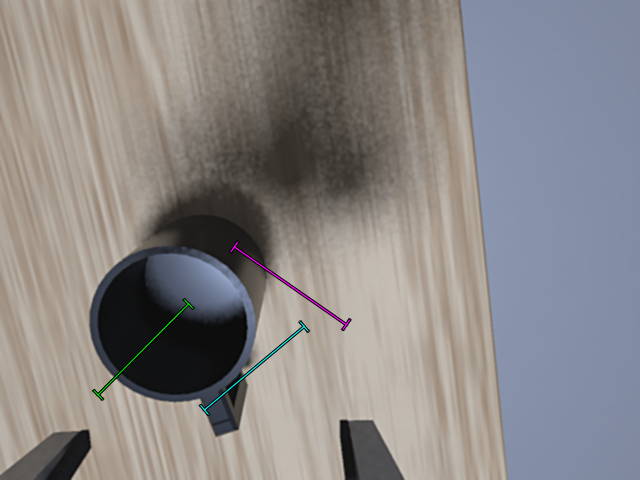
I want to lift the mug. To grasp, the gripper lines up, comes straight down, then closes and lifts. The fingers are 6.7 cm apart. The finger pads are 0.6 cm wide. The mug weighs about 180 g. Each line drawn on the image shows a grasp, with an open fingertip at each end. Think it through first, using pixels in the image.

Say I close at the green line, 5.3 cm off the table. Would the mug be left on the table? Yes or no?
Open fingertips: (98, 394) and (188, 303)
Way in: clear.
The fingers overlap it by 2.9 cm from their tips.
Width at the pads: 0.3 cm
Once gripped, the pads press on it head-on.
Weight: about 180 g
Center of mass: (197, 305), 3.2 cm horizontally from the middle of where it's gripped
The pads can hold that.
Answer: No
